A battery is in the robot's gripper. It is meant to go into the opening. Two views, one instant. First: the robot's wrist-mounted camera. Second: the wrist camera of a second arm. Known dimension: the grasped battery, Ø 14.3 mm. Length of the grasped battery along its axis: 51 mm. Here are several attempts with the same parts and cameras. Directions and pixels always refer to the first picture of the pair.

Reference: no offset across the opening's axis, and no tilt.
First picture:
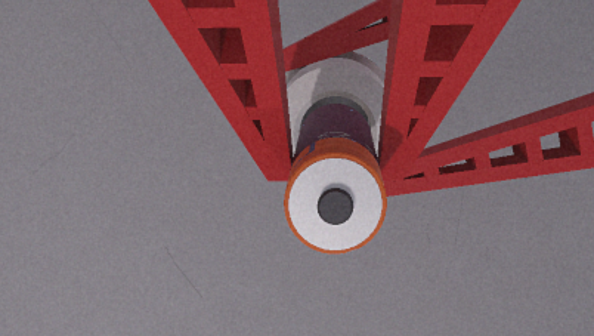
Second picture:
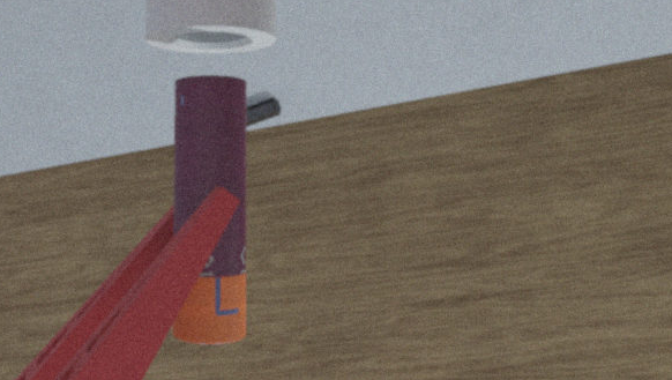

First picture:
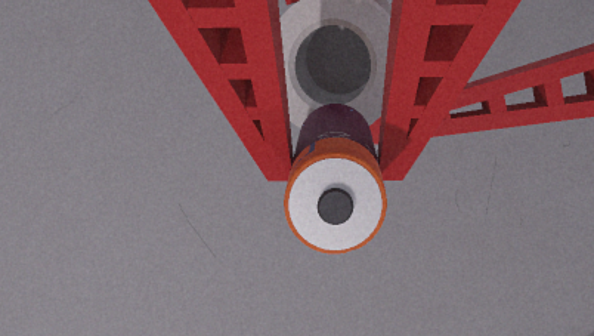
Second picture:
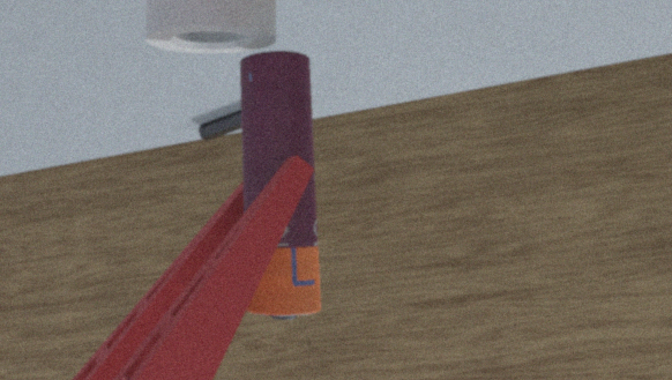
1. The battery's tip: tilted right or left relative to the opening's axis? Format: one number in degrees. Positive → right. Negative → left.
-4.8
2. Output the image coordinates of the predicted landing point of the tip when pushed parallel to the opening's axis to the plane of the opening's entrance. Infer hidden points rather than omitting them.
[336, 138]
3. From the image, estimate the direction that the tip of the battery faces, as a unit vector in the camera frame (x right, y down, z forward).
[0.02, -0.42, 0.91]

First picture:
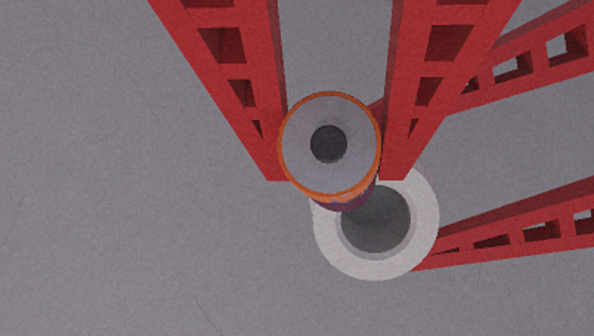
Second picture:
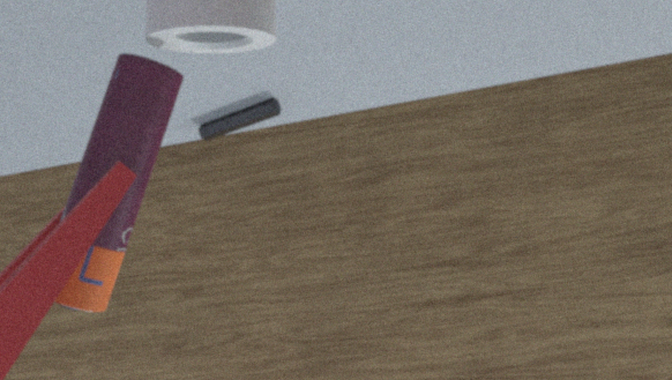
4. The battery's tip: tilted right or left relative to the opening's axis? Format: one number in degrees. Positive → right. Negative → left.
2.3
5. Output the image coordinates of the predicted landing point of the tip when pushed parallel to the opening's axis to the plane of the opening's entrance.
[340, 170]
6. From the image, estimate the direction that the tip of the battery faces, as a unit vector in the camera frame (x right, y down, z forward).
[0.06, -0.14, 0.99]

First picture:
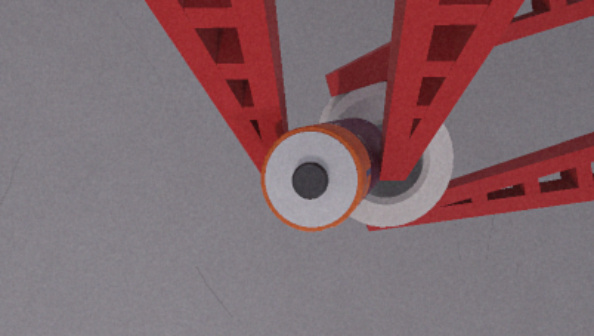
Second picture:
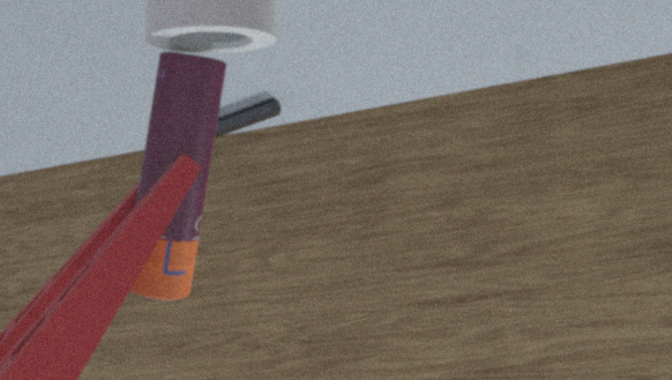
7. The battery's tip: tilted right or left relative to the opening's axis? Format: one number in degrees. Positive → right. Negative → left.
7.9
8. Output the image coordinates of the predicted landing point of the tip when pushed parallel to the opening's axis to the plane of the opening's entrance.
[352, 153]
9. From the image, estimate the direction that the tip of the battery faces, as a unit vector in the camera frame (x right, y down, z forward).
[0.16, -0.30, 0.94]

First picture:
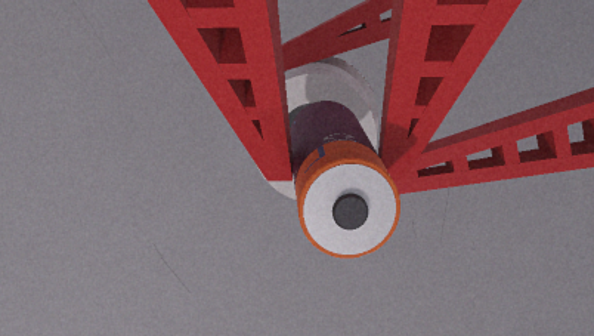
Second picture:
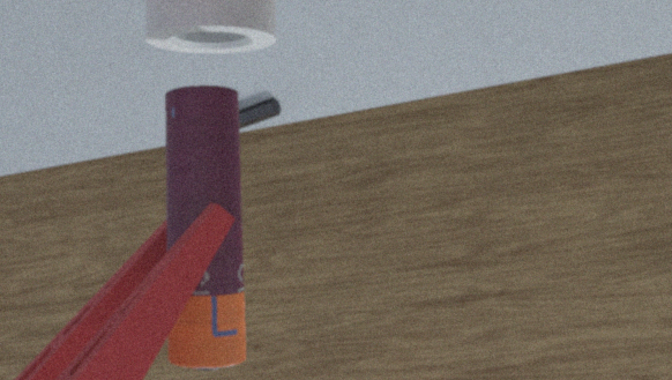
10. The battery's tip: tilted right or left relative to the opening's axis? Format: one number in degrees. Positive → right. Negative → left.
-4.5
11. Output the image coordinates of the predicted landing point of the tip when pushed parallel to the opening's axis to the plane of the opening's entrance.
[326, 128]
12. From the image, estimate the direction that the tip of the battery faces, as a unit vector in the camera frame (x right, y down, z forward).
[-0.05, -0.44, 0.90]

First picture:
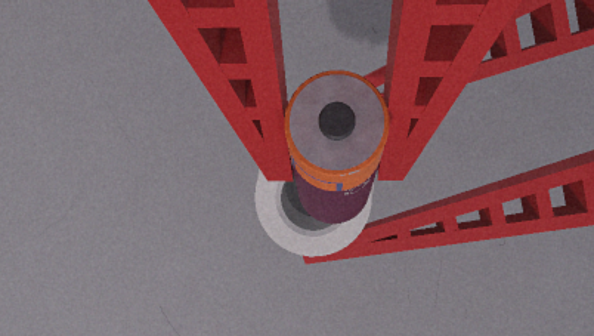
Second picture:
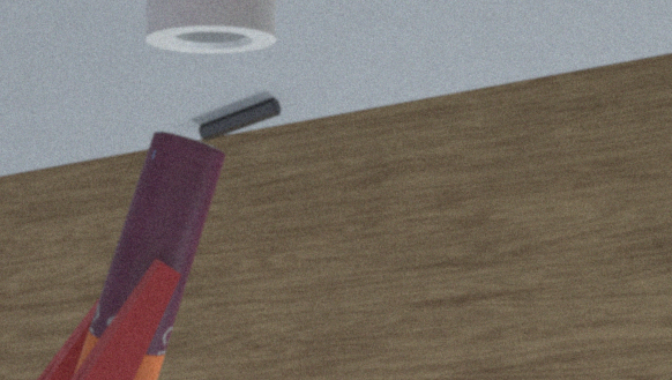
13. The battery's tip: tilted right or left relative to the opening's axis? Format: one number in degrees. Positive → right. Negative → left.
-0.3
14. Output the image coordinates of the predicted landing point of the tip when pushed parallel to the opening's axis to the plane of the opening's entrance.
[333, 175]
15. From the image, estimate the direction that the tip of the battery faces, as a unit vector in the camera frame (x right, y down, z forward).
[0.02, -0.03, 1.00]
